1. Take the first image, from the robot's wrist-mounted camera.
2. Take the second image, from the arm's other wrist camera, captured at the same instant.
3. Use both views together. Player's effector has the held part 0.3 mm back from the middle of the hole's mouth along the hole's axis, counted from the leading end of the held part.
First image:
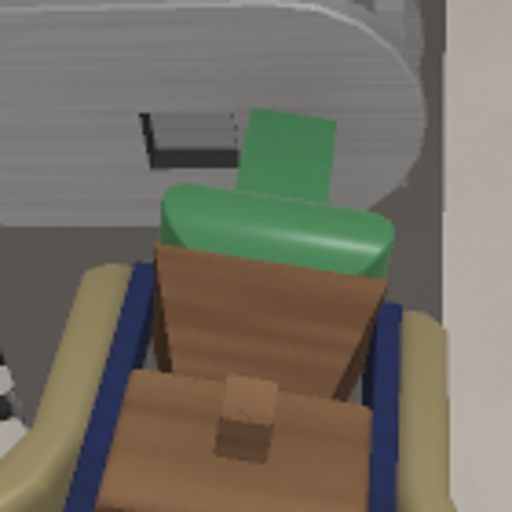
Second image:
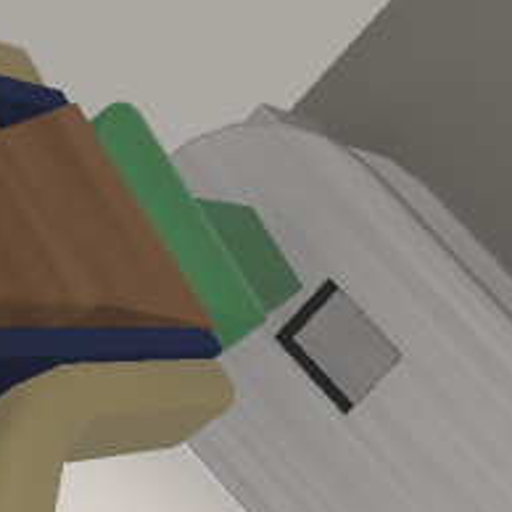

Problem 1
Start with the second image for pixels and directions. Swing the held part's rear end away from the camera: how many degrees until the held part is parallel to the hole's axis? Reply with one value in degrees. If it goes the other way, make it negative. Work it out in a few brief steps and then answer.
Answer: If it were straight, the held part would be seen about 29° from end-on
It's seen about 29° from end-on
Its rear end leans 29 - 29 = 0°
Final answer: 0
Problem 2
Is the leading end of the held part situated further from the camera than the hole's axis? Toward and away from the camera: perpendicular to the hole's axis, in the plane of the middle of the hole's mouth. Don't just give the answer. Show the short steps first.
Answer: The second image: tip at [252, 268], hole at [337, 346]
The first image: tip at [290, 136], hole at [190, 141]
Let g be the gap along the axis, d the offset away from the second image's camera, and s the offset downward in the second image
s ≈ -6.3 mm
In the second image it looks 7.6 mm out along the axis: 0.44 g + 0.9 d + 0.05 s = 7.6
In the first image it looks -2.7 mm out along the axis: 0.66 g - 0.63 d - 0.41 s = -2.7
Solving: g = 0.3 mm, d = 8.7 mm
Final answer: Yes
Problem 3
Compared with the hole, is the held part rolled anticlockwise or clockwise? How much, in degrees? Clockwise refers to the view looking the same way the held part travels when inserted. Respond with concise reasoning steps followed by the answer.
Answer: Across its tip, its midline runs from [228, 229] to [277, 306]
Matched to the hole, that would run from [222, 235] to [283, 300]
So it's rolled about 11° clockwise
Final answer: 11° clockwise
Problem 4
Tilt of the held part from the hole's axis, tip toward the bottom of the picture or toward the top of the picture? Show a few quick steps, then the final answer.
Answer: Tip at [252, 268]
30 mm back along its center line: [35, 250]
If it were straight, that would be at [34, 237]
The difference has a component of 12.9 px toward the bottom of the picture
At about 14.33 px/mm, that's 12.9 / 14.33 = 0.9 mm
Its rear end leans asin(0.9 / 30) = 2° that way, so its tip points toward the top of the picture
Final answer: Up
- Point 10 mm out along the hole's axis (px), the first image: [176, 206]
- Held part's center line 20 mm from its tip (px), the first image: [269, 274]
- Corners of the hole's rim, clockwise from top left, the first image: [140, 115], [232, 113], [239, 167], [151, 168]
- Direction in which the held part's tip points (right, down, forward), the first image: [0.12, -0.61, 0.78]
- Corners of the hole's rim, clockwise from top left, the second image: [329, 279], [400, 355], [345, 413], [275, 337]
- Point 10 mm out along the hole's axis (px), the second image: [282, 344]
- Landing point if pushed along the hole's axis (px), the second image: [254, 268]
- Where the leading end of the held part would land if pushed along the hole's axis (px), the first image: [290, 135]
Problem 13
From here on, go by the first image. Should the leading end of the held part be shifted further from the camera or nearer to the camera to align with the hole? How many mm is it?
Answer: 3.2 mm further
